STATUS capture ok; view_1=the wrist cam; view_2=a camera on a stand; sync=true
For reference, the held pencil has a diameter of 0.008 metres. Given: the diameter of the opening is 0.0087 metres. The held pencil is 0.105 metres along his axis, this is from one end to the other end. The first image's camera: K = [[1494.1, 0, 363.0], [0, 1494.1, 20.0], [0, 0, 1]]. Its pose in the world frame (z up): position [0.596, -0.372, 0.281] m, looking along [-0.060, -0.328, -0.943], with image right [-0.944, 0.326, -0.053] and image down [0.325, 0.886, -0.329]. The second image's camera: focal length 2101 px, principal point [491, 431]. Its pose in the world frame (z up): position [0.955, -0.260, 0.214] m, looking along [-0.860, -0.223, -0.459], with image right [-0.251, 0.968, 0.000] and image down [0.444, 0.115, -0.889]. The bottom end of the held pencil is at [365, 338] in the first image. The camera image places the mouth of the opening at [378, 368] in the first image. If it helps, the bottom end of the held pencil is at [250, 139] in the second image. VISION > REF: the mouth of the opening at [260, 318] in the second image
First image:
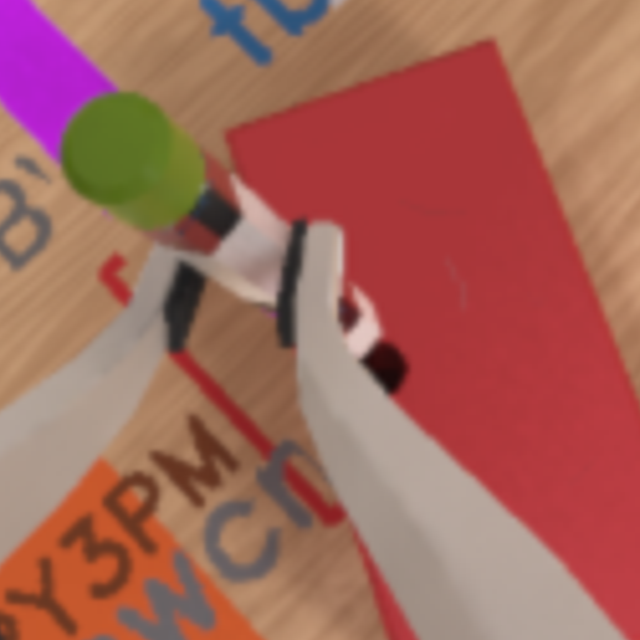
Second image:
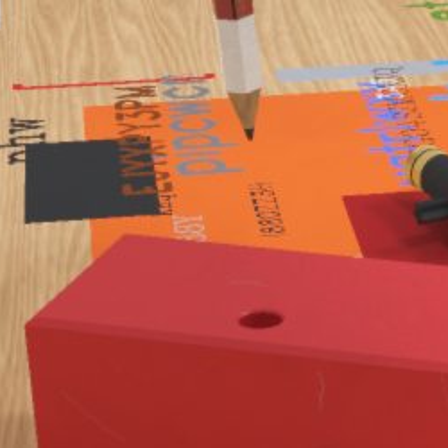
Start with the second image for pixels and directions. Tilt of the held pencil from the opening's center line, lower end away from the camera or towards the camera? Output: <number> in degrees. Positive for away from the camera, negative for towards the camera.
5

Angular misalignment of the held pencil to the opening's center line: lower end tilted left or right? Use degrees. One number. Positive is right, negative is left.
4

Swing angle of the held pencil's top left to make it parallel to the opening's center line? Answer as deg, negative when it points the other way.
-4
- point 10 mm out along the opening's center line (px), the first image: [375, 361]
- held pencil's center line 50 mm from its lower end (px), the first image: [285, 277]
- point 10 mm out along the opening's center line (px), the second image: [257, 272]
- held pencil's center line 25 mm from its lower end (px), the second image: [233, 15]
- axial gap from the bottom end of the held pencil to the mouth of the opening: 37.4 mm
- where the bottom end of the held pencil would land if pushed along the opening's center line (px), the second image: [260, 319]
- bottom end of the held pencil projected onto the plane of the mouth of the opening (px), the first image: [377, 369]

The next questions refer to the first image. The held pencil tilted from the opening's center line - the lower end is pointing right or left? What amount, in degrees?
right, 6°

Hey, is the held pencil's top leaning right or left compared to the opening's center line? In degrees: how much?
left, 6°
